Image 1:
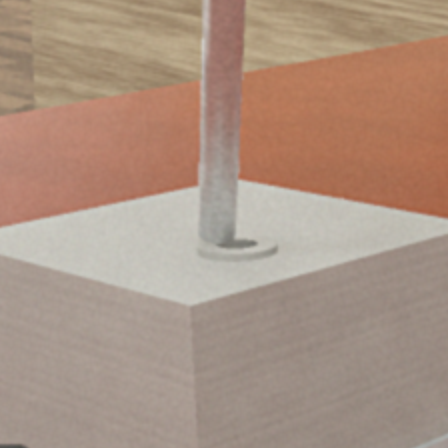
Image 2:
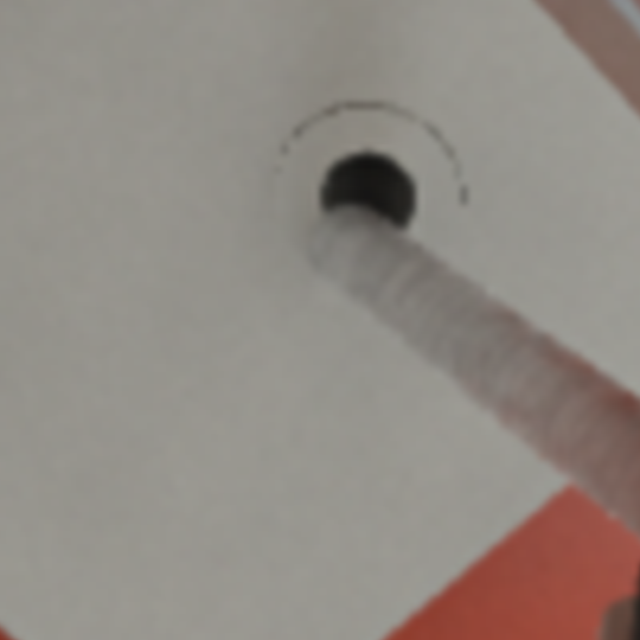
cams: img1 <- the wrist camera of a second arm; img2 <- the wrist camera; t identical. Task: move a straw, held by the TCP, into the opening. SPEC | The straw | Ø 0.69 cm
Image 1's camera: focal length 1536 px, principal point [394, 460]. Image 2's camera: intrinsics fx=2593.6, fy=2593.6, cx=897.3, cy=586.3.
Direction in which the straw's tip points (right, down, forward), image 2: [-0.47, -0.33, 0.82]
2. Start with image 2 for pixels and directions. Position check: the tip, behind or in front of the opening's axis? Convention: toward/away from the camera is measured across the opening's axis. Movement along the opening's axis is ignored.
Behind
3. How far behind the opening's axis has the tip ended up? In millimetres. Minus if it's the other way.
4
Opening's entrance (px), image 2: [368, 197]
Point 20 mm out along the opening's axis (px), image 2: [361, 279]
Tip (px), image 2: [351, 248]
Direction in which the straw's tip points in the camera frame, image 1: [-0.10, 0.76, 0.64]
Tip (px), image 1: [216, 233]
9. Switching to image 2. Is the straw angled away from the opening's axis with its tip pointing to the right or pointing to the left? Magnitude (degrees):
18 deg left
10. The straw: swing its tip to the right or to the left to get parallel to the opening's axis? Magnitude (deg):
18 deg right
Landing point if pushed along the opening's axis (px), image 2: [352, 241]
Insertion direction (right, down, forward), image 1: [0.00, 0.93, 0.37]
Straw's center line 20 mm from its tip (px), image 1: [220, 135]
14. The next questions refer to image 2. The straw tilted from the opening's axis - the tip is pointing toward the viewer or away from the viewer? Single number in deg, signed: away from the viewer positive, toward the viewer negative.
7
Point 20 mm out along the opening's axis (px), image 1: [232, 132]
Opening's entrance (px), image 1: [237, 243]
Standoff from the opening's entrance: 2 mm
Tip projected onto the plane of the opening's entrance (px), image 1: [217, 242]
